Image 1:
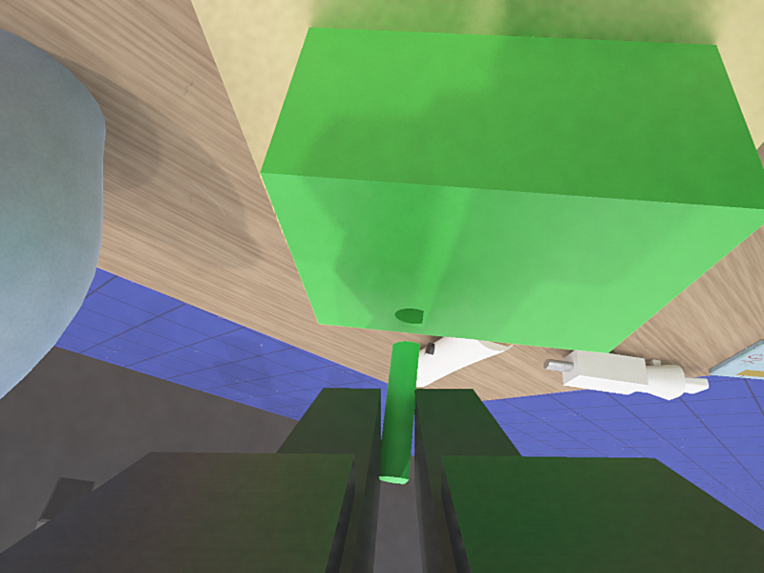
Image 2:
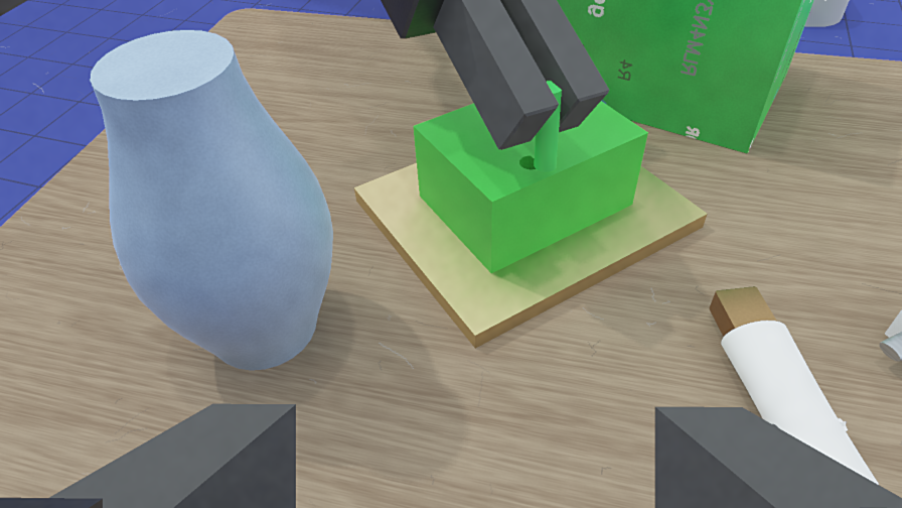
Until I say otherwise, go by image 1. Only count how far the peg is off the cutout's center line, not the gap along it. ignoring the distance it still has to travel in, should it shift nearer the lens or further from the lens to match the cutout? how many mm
nearer the lens, 8.7 mm

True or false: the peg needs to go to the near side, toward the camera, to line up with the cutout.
True

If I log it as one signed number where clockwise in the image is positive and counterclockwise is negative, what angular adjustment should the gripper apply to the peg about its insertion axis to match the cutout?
-7°

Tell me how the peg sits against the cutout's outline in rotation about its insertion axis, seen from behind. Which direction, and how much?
Clockwise, 7 degrees

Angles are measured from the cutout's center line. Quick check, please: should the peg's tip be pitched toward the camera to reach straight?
Yes

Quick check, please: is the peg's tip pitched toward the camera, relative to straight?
No

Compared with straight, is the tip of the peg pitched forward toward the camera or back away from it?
The tip is pitched back away from the camera.
